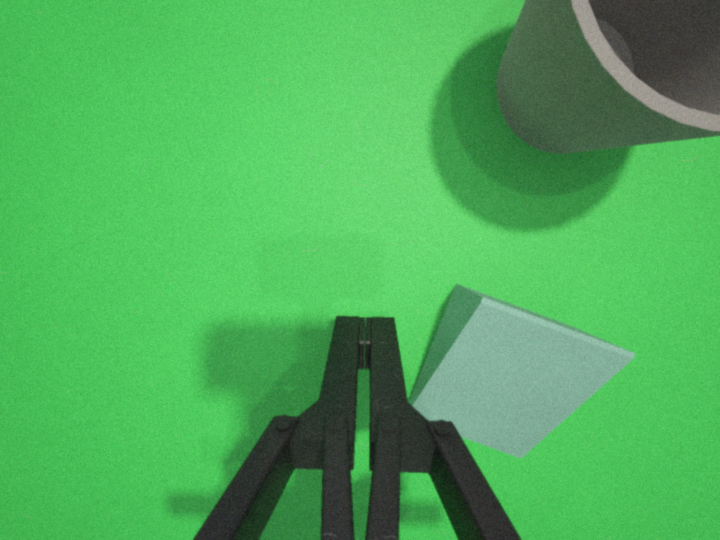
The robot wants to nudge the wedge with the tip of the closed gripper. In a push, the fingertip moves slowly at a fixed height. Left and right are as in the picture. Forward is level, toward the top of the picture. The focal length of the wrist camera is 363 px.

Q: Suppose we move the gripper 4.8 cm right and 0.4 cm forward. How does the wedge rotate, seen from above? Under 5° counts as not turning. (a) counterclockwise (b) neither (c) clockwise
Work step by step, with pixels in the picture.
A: The push goes from [364, 329] to [481, 320].
In the picture, it goes mostly right.
The center of mass is at [506, 362].
The push's line passes above the center of mass.
Pushing right, above the center of mass, turns it clockwise.
Answer: c

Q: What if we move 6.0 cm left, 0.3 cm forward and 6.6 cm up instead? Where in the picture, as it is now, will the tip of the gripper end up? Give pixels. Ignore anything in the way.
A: [108, 389]

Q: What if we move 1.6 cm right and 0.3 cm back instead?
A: [402, 336]
